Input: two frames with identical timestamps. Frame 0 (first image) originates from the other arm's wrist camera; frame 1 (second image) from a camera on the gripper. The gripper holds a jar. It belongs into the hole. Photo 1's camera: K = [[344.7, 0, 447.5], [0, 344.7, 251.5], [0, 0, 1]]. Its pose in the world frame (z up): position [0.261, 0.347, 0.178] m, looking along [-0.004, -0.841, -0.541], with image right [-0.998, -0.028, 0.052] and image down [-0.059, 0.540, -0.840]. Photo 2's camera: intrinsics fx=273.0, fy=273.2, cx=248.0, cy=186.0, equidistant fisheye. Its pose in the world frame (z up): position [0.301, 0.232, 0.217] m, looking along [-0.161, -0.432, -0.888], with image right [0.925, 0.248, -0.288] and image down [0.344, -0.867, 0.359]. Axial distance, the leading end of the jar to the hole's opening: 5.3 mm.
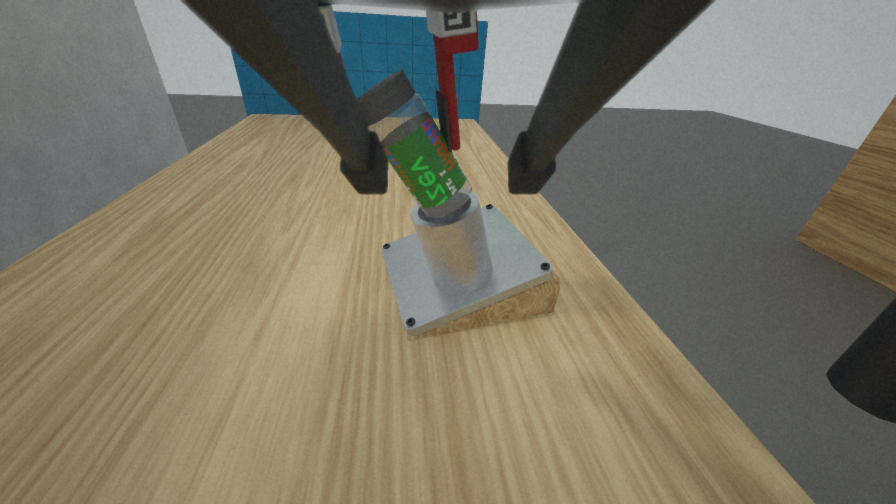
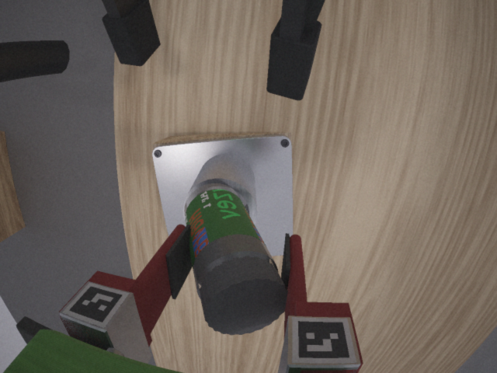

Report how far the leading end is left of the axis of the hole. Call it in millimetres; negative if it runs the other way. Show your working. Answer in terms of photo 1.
Leading end at (449,202), hole at (444,206)
Gap along the axis ≈ 5.3 mm
Pushed straight in, it lands at (451,209)
Its miss has a component of 6.3 px right
Scale that way ≈ 1.54 px/mm
Offset = 6.3 / 1.54 = 4.1 mm
Final answer: -4.1
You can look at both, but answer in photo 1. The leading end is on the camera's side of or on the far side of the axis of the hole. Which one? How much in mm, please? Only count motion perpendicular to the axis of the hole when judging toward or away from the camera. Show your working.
Photo 1: leading end at (449,202), hole at (444,206)
Photo 2: leading end at (212,208), hole at (219,213)
Let g be the gap along the axis, d the offset away from photo 1's camera, and s the offset to the right in photo 1
s ≈ 4.1 mm
In photo 1 it looks 1.7 mm out along the axis: 0.87 g + 0.49 d - 0.01 s = 1.7
In photo 2 it looks -2.4 mm out along the axis: 0.46 g + 0.88 d + 0.1 s = -2.4
Solving: g = 5.4 mm, d = -6.0 mm
Final answer: 6.0 mm to the camera's side
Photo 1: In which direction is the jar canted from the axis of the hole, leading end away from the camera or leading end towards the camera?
towards
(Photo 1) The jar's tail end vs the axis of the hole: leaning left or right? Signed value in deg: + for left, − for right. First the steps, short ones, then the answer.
Leading end at (449,202)
50 mm back along its center line: (405,132)
If it were straight, that would be at (428,123)
The difference has a component of 25.0 px left
At about 1.82 px/mm, that's 25.0 / 1.82 = 13.7 mm
Its tail end leans asin(13.7 / 50) = 16° that way, so its leading end points right
Final answer: +16
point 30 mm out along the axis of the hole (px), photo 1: (432,164)
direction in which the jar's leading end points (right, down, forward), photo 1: [0.49, 0.69, 0.53]
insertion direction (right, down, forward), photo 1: [0.23, 0.77, 0.60]
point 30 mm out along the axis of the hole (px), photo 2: (214,239)
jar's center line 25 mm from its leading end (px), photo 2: (220,232)
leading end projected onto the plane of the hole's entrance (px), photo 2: (213,204)
